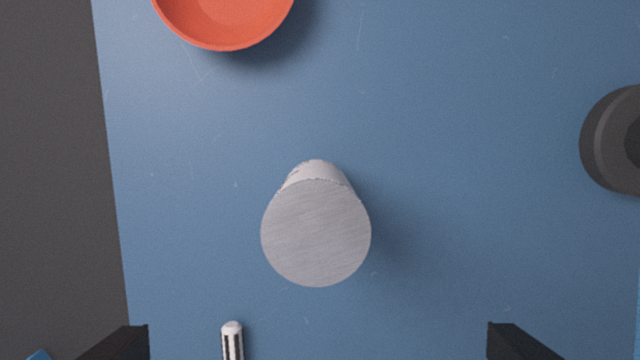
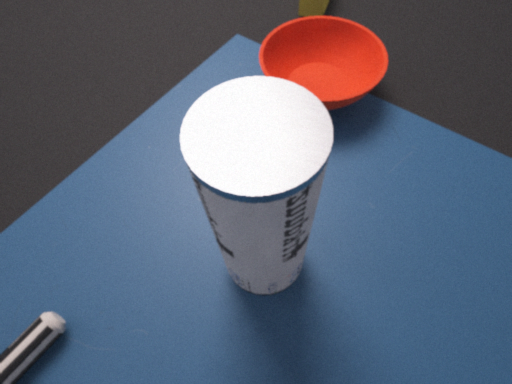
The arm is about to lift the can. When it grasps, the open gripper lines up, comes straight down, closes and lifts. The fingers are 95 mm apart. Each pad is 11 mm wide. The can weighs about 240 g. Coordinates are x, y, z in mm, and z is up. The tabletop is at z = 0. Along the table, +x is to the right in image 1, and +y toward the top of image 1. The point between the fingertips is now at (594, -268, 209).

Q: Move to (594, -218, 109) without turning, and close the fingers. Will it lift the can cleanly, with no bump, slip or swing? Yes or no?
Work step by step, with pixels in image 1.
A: Open fingertips: (227, 148) and (406, 147)
Their height above the table: 109 mm
Way in: clear.
Between the pads: nothing. They close 8 mm to the side of it.
Answer: No

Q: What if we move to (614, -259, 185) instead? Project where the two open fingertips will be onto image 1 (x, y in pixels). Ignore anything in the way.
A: (236, 278) and (513, 276)

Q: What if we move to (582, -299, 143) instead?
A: (189, 325) and (393, 323)
